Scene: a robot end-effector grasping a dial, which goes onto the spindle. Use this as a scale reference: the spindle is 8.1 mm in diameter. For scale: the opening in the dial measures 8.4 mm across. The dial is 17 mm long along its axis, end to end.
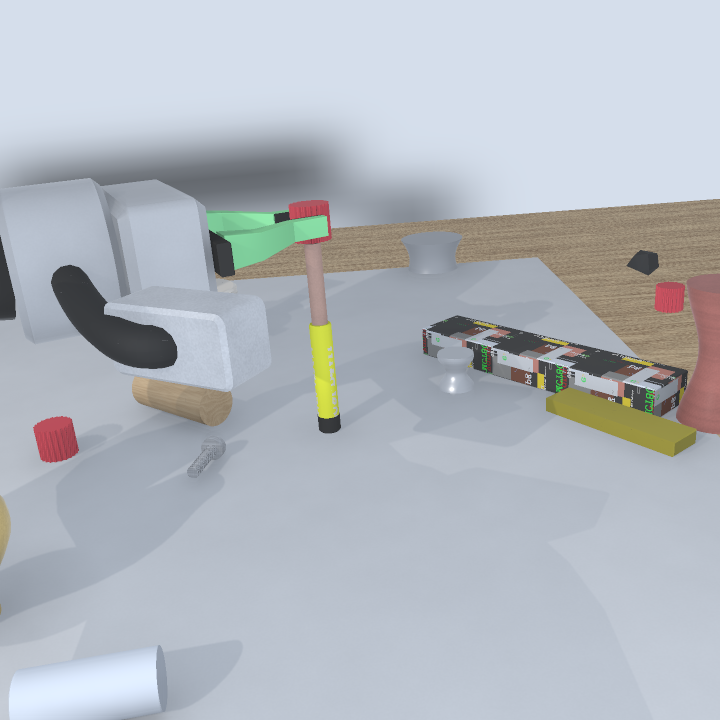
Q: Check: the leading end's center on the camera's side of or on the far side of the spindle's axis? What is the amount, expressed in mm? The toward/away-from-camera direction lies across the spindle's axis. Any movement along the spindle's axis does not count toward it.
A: Hard to tell from this view: probably between 7.0 mm to the camera's side and 3.0 mm to the far side. I'd look again from closer, or from another side.

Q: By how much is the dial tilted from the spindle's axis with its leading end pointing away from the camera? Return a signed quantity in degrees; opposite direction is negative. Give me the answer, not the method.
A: 0

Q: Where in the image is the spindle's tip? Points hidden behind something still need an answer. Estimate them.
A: (312, 242)

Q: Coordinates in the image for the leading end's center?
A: (312, 239)

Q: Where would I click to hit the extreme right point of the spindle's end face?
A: (320, 241)

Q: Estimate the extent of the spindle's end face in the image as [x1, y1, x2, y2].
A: [303, 240, 320, 244]

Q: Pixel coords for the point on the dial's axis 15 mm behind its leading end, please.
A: (308, 208)

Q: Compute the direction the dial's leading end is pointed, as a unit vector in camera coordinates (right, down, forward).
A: [0.08, 0.93, 0.36]

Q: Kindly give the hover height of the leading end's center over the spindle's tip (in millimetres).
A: 1.4 mm

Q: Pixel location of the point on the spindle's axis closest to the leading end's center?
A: (311, 239)

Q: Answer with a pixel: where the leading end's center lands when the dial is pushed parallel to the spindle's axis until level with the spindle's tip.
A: (312, 242)
